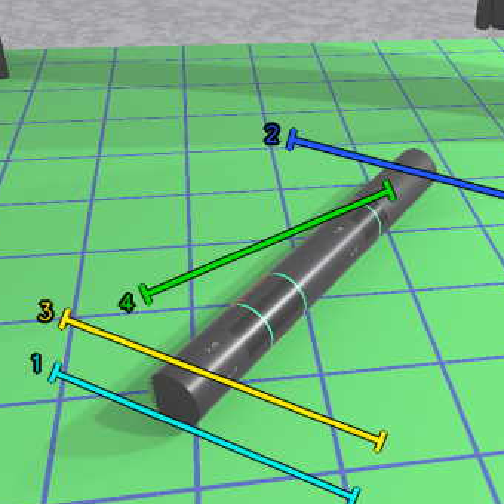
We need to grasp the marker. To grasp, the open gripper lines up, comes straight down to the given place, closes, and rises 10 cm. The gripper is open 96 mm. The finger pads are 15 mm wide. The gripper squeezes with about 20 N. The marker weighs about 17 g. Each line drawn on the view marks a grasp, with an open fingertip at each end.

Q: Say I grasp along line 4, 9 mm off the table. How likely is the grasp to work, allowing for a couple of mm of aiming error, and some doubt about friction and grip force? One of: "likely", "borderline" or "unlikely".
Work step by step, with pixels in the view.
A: Open fingertips: (145, 294) and (389, 190)
Way in: a finger hits the marker at (393, 172).
Answer: unlikely
